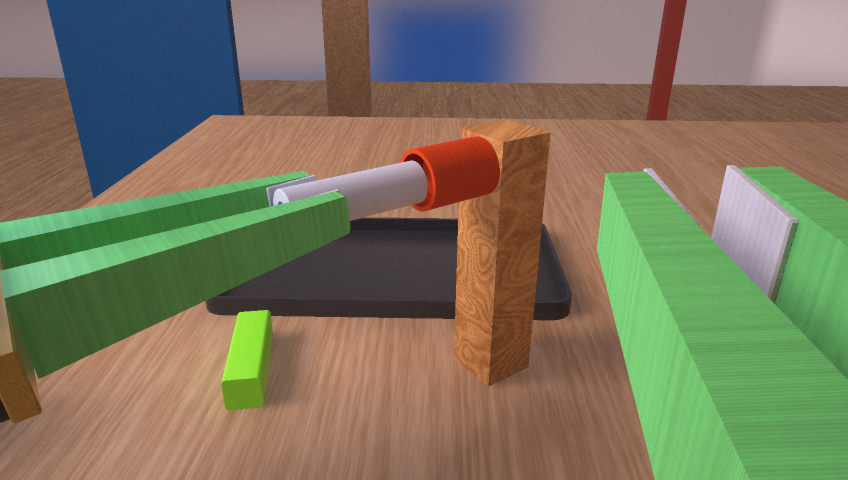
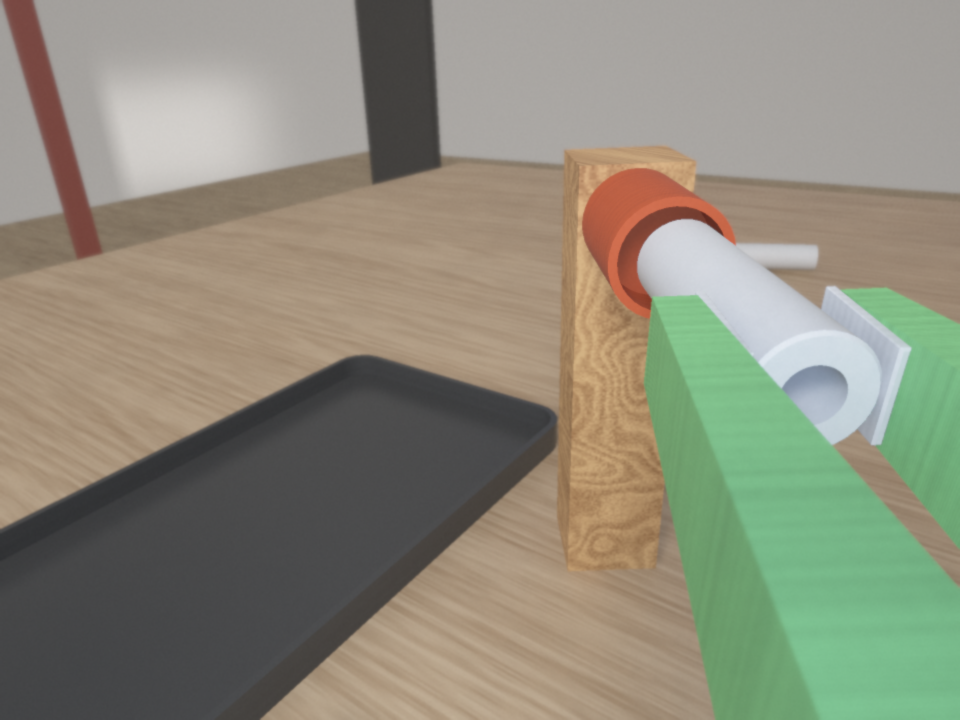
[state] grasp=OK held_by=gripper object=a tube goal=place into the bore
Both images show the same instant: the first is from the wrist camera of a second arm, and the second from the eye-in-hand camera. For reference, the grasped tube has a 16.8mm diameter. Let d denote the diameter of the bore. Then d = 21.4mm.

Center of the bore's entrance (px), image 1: [416, 180]
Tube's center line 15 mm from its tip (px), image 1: [382, 189]
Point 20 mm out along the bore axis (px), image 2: [704, 295]
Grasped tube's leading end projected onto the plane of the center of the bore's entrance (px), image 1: [418, 181]
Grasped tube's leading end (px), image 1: [415, 181]
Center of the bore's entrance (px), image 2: [671, 260]

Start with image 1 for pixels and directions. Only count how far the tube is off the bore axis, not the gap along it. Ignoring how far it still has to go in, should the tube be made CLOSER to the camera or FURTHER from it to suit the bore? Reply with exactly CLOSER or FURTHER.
FURTHER

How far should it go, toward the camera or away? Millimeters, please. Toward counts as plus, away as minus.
-1.2 mm
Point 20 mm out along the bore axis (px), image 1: [373, 190]
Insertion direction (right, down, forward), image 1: [0.81, -0.24, 0.53]

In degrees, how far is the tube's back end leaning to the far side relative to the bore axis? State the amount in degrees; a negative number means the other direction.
0
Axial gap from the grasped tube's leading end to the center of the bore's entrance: 1.6 mm
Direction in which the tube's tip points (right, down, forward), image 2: [-0.01, -0.42, 0.91]
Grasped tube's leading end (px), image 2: [680, 262]
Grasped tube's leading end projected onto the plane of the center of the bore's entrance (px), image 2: [678, 259]

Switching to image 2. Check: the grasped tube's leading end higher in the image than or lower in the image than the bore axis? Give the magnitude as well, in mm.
Higher, 0.2 mm

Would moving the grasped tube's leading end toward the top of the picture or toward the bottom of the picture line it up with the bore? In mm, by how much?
Down, 0.2 mm
